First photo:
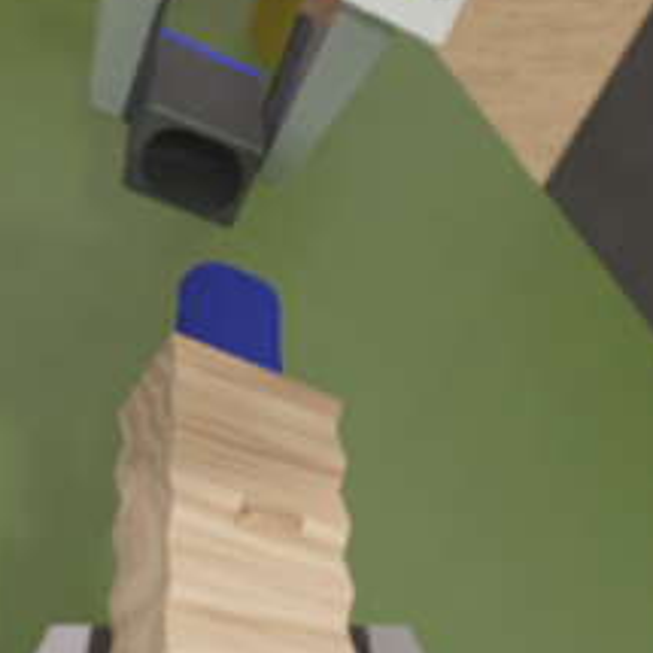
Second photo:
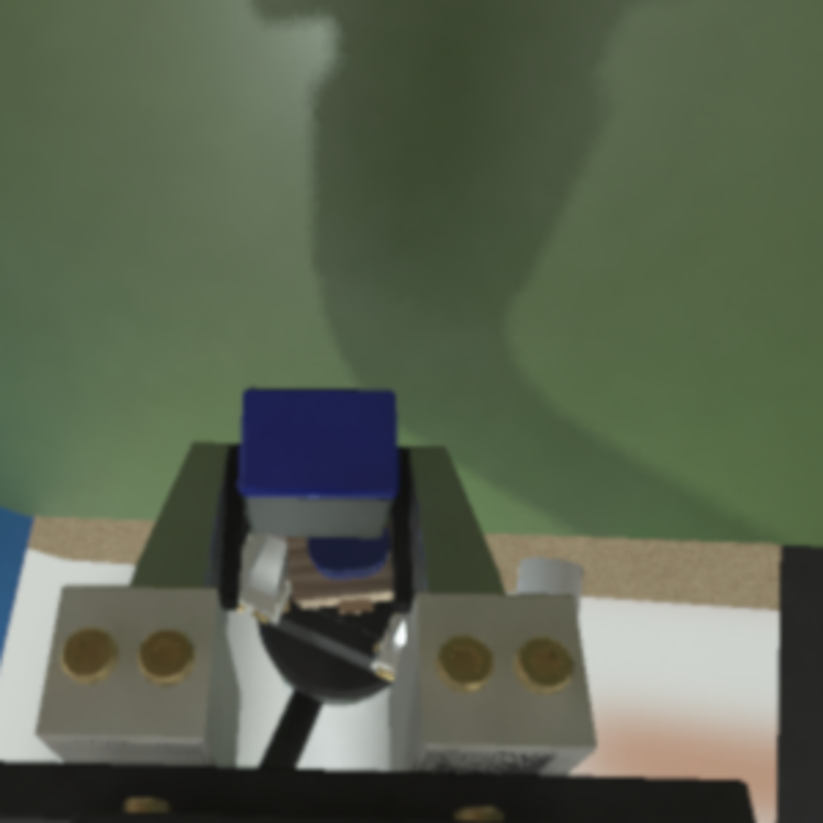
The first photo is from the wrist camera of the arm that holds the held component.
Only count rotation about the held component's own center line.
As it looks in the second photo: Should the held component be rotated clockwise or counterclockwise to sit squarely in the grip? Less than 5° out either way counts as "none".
Clockwise
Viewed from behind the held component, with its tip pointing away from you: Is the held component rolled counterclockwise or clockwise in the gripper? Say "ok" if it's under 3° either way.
Clockwise
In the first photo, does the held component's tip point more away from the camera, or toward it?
Away
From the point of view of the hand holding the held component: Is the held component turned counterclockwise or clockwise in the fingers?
Clockwise
